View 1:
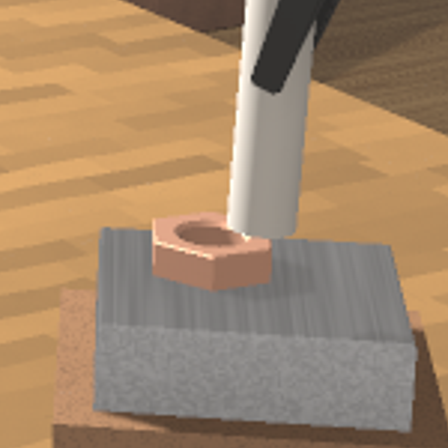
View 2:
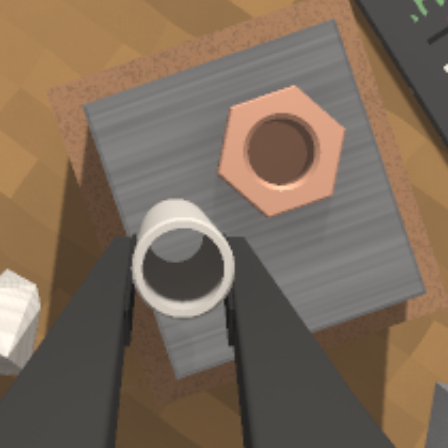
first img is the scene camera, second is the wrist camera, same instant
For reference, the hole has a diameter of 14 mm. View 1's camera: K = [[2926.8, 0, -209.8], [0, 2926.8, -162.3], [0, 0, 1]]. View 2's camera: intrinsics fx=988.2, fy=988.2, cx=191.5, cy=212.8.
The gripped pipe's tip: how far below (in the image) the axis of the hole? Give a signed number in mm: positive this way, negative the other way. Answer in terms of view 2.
16

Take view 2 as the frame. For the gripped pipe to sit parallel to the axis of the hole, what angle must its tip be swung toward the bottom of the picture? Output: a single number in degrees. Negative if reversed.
1
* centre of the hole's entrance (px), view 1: (212, 233)
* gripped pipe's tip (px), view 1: (261, 226)
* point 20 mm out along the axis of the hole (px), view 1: (217, 142)
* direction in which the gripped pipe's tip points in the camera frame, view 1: [-0.05, 0.98, 0.21]
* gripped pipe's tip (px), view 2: (175, 234)
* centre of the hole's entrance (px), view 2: (281, 151)
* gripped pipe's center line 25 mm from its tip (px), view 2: (177, 245)
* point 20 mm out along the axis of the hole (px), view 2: (293, 148)
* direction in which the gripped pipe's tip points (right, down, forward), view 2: [-0.03, -0.05, 1.00]
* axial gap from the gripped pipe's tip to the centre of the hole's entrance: 12 mm
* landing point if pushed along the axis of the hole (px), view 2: (175, 231)
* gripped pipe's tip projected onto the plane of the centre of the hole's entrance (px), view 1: (258, 281)
